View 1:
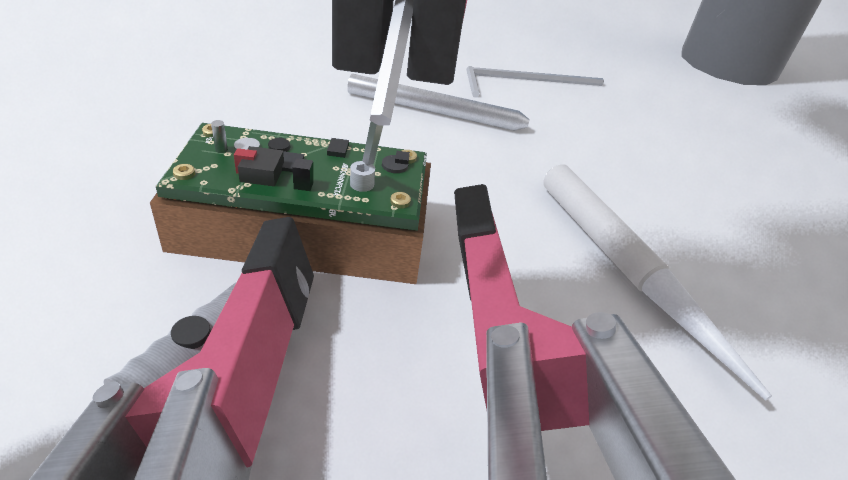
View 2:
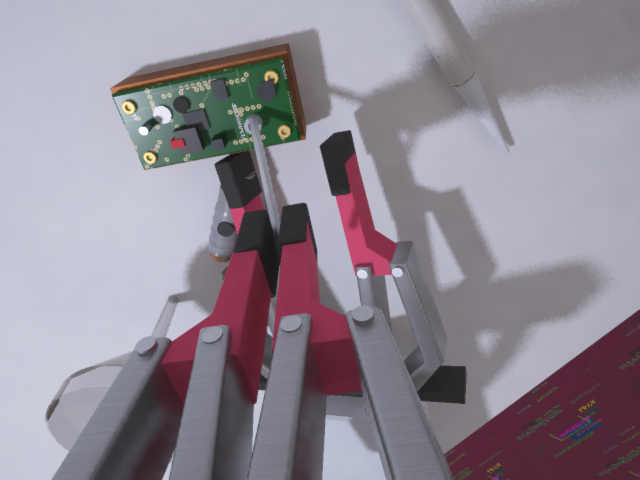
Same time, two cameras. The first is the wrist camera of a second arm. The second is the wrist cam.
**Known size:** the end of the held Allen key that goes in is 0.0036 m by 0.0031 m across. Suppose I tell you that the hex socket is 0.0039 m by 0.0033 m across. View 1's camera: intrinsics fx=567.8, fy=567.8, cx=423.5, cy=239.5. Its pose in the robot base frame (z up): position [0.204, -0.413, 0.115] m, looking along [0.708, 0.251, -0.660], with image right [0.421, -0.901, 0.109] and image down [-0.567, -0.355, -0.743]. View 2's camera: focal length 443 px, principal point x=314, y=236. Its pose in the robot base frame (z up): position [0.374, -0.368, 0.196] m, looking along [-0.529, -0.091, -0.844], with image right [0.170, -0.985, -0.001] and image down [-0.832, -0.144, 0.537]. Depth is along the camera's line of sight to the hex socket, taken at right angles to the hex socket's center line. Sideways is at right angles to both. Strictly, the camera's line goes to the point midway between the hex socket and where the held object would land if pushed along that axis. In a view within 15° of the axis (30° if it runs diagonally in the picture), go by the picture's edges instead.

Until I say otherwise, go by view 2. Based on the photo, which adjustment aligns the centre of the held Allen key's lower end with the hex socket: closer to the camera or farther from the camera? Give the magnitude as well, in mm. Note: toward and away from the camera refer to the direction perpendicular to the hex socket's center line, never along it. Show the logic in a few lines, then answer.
View 2: tip at x=253, y=119, hex socket at x=252, y=126
View 1: tip at x=368, y=159, hex socket at x=362, y=168
Let g be the gap along the axis, d the offset away from view 2's camera, and s the offset to the right in view 2
s ≈ -0.8 mm
In view 2 it looks -2.4 mm out along the axis: 0.34 g + 0.94 d + 0.01 s = -2.4
In view 1 it looks 2.3 mm out along the axis: 0.82 g - 0.42 d - 0.38 s = 2.3
Solving: g = 1.0 mm, d = -2.9 mm
Final answer: Farther, 2.9 mm

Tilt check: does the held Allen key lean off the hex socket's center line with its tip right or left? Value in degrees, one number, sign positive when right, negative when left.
-24
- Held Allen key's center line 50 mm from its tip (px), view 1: x=393, y=49
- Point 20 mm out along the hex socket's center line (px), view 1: x=366, y=99
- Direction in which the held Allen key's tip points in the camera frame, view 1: [-0.19, 0.27, 0.94]
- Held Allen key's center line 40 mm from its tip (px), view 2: x=272, y=206
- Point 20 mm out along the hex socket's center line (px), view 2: x=245, y=145
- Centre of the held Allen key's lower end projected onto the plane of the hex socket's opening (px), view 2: x=253, y=118
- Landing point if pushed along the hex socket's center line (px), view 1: x=368, y=162

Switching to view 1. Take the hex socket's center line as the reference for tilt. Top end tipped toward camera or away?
toward

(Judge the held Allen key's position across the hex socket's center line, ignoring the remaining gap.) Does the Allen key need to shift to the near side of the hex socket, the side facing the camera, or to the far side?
near
